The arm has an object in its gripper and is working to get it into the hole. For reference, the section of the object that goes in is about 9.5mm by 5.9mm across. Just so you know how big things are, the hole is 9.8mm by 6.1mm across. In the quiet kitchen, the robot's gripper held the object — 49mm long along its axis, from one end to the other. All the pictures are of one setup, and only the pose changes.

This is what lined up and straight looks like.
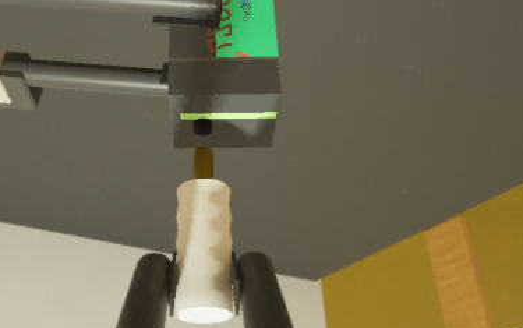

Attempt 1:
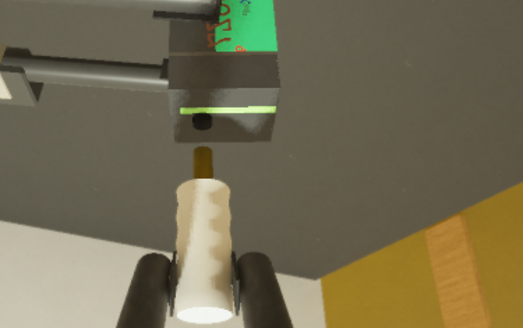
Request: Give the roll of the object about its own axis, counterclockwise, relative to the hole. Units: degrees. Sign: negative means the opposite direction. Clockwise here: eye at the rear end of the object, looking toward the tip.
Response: 0

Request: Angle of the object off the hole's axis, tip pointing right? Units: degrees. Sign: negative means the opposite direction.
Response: 0
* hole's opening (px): [202, 121]
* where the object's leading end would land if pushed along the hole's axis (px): [202, 121]
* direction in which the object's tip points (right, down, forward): [-0.01, -0.89, 0.46]
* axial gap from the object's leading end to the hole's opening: 11.9 mm

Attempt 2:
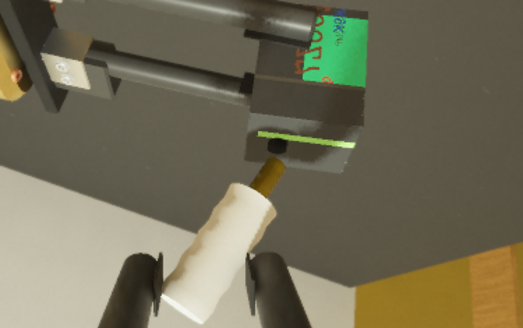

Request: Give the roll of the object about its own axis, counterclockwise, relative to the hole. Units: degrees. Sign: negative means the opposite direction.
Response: -2

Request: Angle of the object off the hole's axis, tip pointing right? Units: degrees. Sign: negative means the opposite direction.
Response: 25
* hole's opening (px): [277, 146]
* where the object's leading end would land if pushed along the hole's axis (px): [280, 132]
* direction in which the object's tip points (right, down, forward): [0.56, -0.78, 0.28]
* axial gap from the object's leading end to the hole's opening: 11.1 mm

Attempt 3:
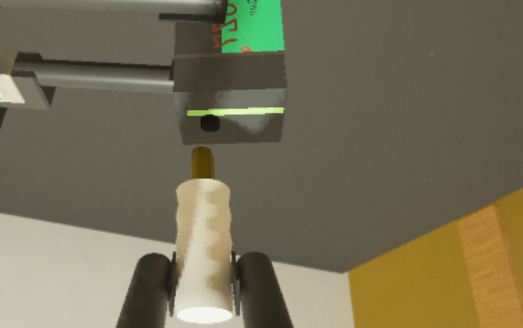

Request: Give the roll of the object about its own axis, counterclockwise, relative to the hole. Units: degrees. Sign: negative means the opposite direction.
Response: 12

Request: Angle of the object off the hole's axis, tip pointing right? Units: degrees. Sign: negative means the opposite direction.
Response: -1
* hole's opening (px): [210, 123]
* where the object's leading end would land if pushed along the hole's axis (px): [203, 124]
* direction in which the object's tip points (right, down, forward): [0.00, -0.89, 0.46]
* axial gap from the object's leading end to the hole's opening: 10.6 mm

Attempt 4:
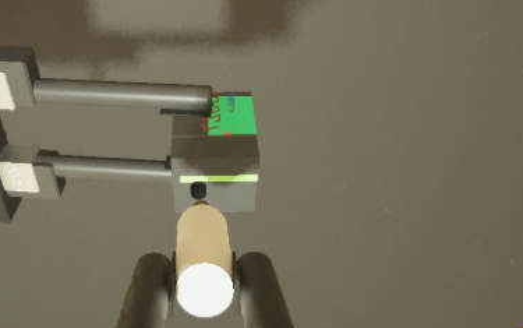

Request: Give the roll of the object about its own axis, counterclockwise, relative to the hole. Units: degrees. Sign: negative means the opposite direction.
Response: 6

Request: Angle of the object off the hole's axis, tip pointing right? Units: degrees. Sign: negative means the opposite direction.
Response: 0
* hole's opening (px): [198, 190]
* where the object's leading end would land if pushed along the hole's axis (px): [200, 163]
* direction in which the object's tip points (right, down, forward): [-0.01, -0.36, 0.93]
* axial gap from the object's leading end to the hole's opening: 25.1 mm
